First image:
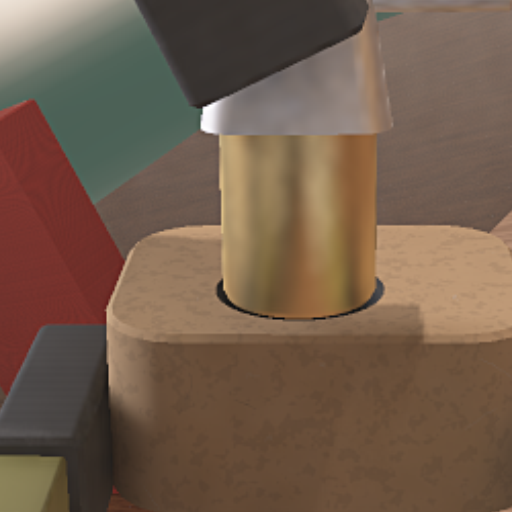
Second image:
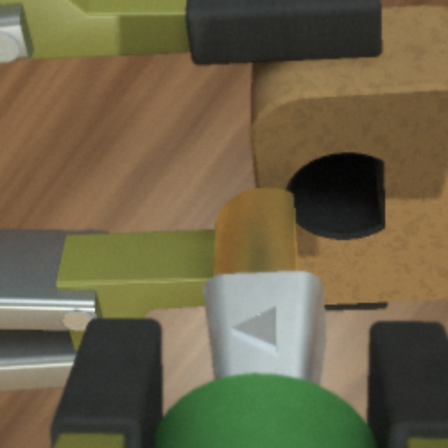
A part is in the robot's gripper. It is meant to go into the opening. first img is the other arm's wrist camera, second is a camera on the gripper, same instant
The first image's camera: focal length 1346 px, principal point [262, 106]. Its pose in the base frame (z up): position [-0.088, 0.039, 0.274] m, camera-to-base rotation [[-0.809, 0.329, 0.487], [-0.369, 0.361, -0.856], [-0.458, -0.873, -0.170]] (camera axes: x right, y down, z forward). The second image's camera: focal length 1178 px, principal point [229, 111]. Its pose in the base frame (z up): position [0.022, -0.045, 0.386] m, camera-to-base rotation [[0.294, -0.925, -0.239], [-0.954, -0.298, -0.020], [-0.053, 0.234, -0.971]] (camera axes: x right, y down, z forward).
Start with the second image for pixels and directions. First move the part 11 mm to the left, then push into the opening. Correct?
Not yet. That move goes the wrong way. Move the part 11 mm to the right. Then push it straight in.
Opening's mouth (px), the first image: [299, 288]
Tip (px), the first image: [299, 290]
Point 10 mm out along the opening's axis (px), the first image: [298, 188]
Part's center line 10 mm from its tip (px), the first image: [298, 181]
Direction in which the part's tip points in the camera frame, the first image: [0.02, 0.97, 0.23]
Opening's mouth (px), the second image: [345, 197]
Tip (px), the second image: [266, 222]
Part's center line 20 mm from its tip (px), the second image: [265, 342]
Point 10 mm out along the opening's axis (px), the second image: [349, 252]
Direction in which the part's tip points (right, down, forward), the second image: [0.03, -0.64, 0.77]
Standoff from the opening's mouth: 4 mm
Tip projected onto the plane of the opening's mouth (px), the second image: [266, 202]
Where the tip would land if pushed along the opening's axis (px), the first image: [299, 331]
